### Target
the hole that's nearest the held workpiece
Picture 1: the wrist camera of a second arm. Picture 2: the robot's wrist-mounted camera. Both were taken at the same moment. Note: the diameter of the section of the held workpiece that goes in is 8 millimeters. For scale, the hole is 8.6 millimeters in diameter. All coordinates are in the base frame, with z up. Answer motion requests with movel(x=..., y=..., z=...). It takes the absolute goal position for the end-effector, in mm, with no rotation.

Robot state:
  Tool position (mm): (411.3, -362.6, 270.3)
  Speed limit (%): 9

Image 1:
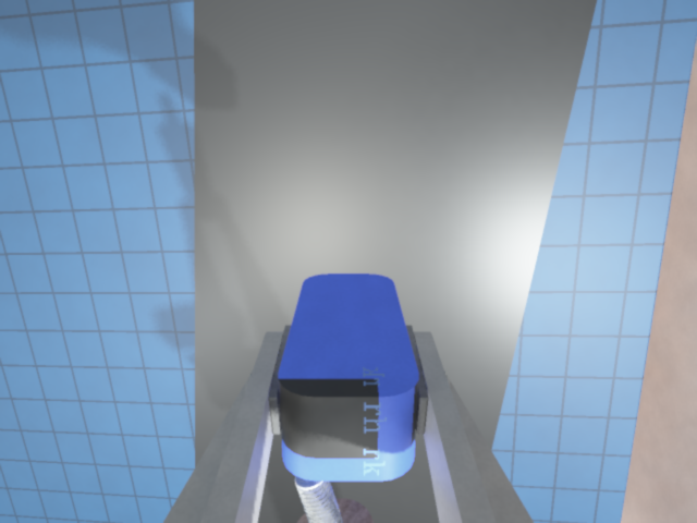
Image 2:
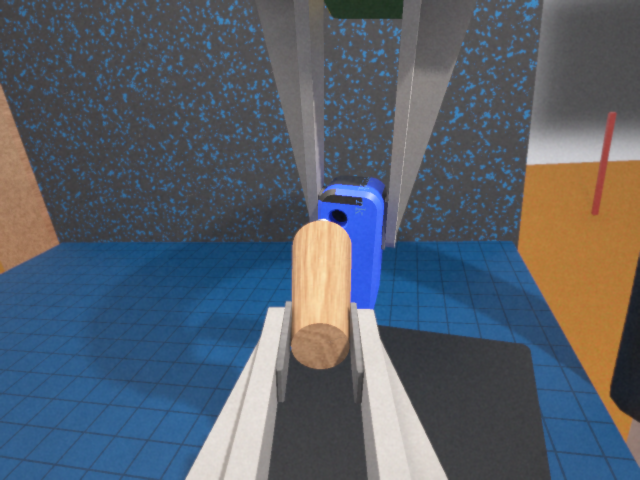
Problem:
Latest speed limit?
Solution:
9%
